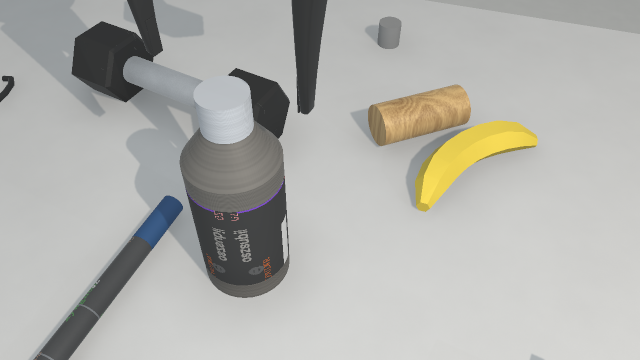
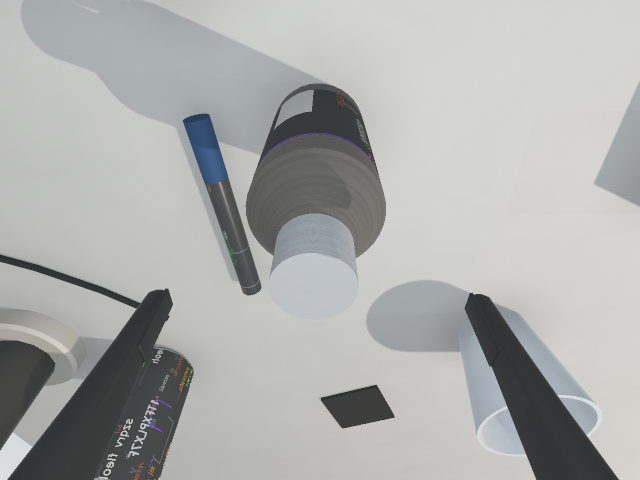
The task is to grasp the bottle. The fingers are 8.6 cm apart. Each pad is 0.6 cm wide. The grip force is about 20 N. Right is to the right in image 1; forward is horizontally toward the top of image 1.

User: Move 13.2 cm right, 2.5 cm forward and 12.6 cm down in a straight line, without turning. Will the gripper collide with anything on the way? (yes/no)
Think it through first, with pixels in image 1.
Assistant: Path of the gripper's tip: (226, 79) to (443, 209)
Height above the table: 15.3 cm to 2.6 cm
Nothing is in the way.
Answer: no
